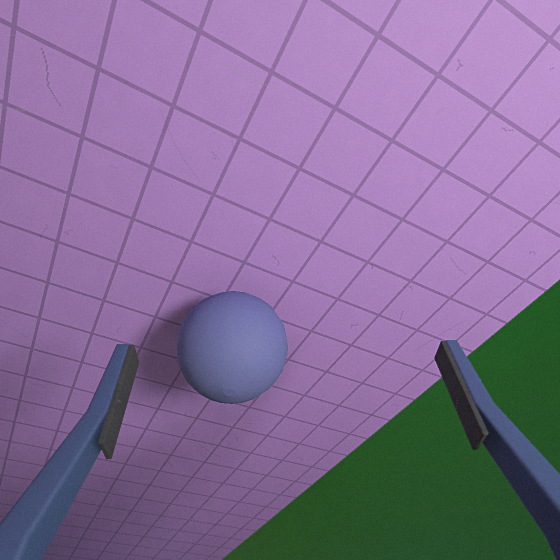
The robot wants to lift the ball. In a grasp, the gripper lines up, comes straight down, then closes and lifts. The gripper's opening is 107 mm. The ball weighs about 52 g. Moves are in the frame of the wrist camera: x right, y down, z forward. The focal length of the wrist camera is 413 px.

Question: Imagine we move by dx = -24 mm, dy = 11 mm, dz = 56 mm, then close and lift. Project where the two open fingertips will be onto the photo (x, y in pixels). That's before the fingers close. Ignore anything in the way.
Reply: [128, 354] and [346, 351]

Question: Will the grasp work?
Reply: Yes

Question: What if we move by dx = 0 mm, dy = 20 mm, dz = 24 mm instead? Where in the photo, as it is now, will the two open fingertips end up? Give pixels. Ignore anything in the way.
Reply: [157, 390] and [414, 385]
